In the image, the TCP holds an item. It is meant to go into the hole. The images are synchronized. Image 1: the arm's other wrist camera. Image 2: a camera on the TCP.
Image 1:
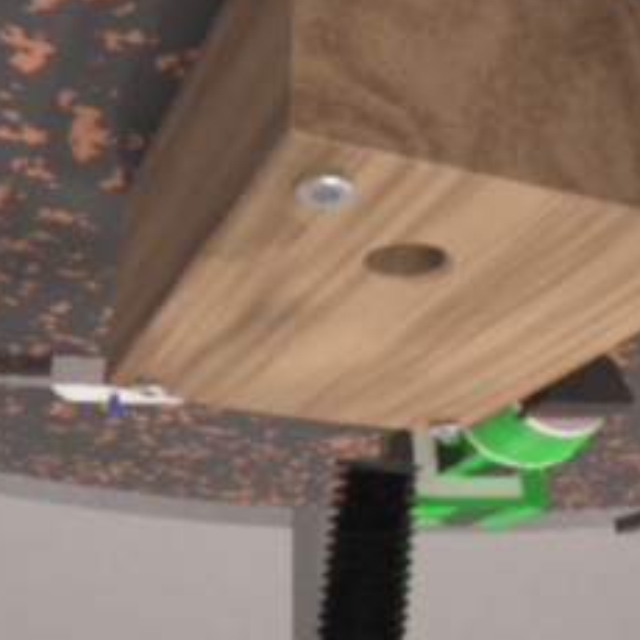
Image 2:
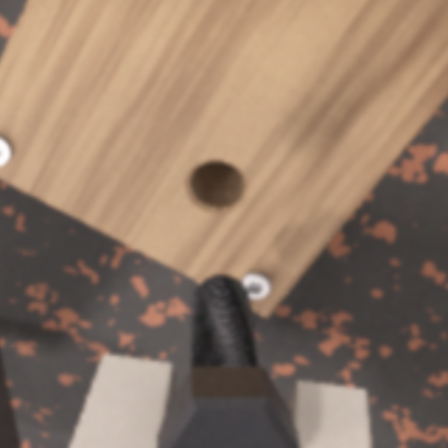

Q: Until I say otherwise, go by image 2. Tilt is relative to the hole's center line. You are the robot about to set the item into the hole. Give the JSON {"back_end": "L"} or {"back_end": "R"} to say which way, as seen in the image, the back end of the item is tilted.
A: {"back_end": "R"}
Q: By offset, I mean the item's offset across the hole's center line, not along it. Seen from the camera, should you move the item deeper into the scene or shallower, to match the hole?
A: Shallower
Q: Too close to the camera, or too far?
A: Too far.
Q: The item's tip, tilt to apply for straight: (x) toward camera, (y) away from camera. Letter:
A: x
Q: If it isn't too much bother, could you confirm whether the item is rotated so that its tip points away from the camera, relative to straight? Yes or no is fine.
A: Yes
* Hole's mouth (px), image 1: (405, 265)
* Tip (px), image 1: (378, 461)
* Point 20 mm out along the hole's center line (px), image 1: (414, 456)
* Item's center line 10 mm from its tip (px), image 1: (367, 571)
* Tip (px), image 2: (221, 299)
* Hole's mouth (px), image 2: (217, 187)
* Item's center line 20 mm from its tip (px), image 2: (224, 366)
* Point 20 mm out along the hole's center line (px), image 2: (199, 263)
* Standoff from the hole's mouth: 21.5 mm
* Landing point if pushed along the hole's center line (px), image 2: (237, 214)
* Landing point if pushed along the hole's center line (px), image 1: (371, 246)
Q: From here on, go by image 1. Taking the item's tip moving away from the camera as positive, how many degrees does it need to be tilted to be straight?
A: 15.6°
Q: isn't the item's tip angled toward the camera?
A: yes
